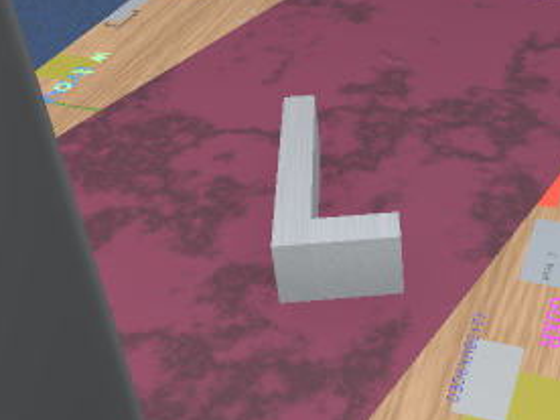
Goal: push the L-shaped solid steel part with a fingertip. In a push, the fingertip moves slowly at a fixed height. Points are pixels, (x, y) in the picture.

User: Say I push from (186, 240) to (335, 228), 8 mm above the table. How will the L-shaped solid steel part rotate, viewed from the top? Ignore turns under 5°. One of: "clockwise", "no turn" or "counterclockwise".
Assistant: counterclockwise

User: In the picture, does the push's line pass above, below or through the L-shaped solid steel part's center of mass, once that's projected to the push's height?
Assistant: Below it
